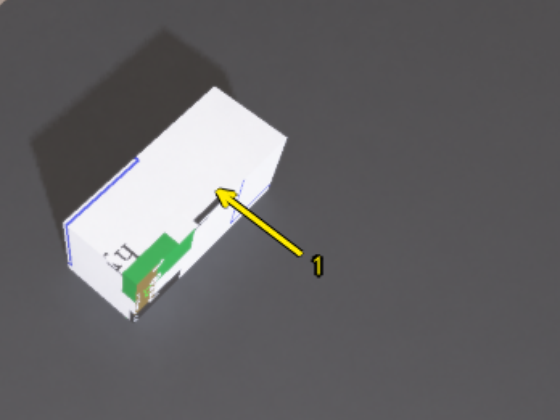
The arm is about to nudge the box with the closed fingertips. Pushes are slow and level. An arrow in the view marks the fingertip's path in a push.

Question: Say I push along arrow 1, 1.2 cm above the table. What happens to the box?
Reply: It slides, and turns counterclockwise by about 35° (seen from above).

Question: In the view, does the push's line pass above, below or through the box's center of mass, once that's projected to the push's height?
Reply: Above it

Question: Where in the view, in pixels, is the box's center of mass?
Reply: [174, 204]

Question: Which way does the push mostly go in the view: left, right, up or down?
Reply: left

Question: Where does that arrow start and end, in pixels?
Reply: From [299, 253] to [219, 192]
